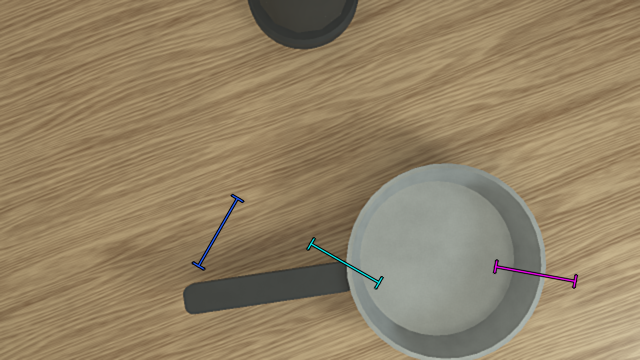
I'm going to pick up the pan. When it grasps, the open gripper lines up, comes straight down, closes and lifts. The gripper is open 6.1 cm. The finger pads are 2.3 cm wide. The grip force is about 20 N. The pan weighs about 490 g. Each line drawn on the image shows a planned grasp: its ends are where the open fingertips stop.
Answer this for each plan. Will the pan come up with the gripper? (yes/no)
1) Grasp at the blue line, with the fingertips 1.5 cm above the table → no
